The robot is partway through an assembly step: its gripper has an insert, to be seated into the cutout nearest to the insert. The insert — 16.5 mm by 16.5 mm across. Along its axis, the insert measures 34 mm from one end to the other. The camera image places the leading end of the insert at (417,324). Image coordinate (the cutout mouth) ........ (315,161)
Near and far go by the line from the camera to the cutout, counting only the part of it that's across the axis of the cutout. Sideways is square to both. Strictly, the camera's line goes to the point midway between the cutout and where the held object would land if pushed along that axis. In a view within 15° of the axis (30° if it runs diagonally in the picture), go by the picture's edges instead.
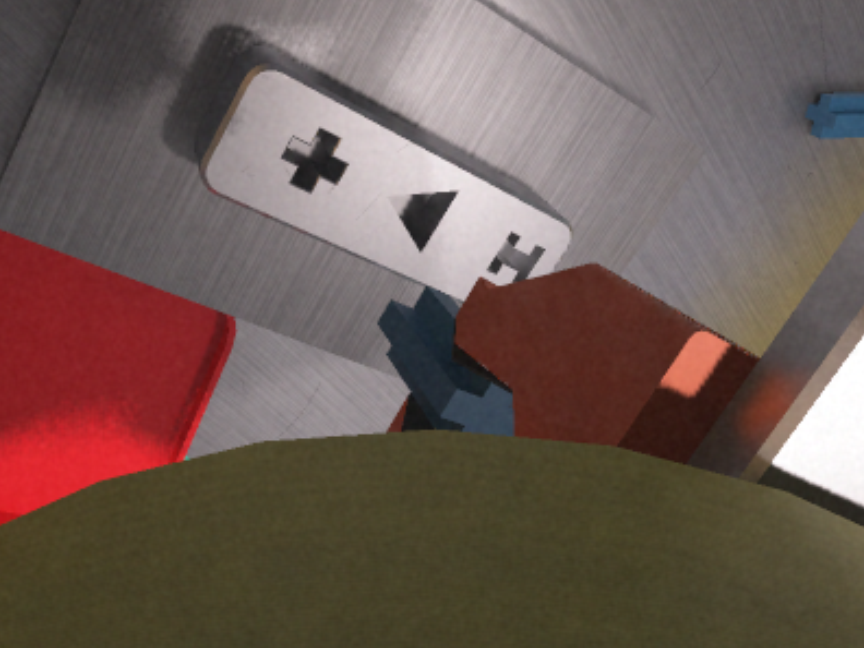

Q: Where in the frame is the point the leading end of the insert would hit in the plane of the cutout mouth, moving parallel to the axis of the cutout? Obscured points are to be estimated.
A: (332,183)

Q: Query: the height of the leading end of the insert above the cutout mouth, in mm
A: 82.2

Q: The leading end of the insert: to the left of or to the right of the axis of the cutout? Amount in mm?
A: 1.1 mm right

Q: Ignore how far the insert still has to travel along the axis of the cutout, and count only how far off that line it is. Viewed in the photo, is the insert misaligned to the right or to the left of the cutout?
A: Right

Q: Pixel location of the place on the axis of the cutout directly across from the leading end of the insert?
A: (395,297)

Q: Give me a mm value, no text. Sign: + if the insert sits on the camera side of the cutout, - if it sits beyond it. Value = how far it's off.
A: -8.2

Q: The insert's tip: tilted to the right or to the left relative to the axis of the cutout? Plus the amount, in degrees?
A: 4° left

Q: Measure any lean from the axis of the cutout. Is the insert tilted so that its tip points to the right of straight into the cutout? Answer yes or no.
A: no

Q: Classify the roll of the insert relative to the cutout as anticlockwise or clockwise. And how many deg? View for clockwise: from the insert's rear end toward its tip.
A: 0°
